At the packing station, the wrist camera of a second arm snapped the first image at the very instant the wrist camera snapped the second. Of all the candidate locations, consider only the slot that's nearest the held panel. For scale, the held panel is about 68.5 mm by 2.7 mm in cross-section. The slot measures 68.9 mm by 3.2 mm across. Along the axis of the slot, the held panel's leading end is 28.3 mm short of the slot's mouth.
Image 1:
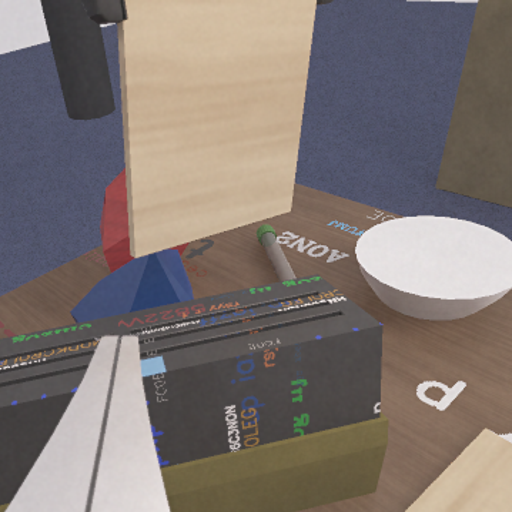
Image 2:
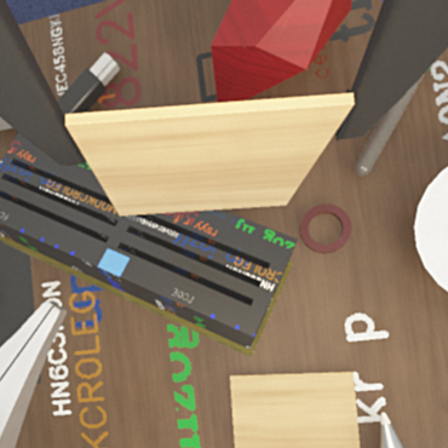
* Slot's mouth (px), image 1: [226, 311]
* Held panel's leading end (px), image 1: [218, 231]
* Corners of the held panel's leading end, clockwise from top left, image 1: [131, 255], [284, 210], [290, 211], [136, 258]
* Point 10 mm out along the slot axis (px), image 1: [222, 285]
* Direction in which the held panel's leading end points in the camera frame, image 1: [0.00, 0.84, 0.55]
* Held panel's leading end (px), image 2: [201, 207]
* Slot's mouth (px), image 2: [200, 237]
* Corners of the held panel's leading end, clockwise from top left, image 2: [120, 209], [284, 198], [285, 205], [120, 215]
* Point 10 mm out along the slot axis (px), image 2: [199, 229]
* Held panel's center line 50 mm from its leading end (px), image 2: [204, 159]
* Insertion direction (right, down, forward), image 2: [0.12, 0.28, 0.95]
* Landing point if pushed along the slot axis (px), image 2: [204, 234]
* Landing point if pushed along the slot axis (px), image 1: [227, 308]
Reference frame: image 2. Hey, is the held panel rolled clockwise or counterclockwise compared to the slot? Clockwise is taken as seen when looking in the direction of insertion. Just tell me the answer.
Counterclockwise
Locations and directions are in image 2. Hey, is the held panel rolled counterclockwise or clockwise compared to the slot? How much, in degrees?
Counterclockwise, 28.3°
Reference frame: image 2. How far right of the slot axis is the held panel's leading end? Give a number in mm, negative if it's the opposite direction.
+2.3
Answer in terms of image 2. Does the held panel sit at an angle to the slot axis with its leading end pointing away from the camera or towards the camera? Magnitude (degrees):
Away, 10.4°
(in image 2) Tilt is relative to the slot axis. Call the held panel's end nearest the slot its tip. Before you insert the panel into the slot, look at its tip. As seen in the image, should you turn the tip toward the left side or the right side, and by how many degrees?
The right side, 2.6 degrees
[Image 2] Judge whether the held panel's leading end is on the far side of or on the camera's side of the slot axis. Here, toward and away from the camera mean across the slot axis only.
Far side
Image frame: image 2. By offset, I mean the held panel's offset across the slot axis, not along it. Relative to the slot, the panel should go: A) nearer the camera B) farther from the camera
A
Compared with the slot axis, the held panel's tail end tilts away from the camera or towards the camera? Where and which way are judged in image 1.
Towards
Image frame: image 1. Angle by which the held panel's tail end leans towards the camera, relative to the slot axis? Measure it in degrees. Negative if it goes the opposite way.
+5.9
